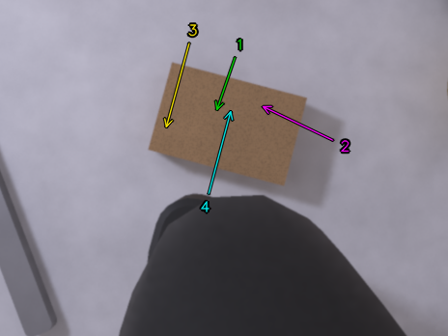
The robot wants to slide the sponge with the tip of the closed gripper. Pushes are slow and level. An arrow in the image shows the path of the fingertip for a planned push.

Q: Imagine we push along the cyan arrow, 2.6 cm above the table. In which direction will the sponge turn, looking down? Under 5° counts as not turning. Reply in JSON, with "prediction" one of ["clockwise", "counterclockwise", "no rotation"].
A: {"prediction": "no rotation"}
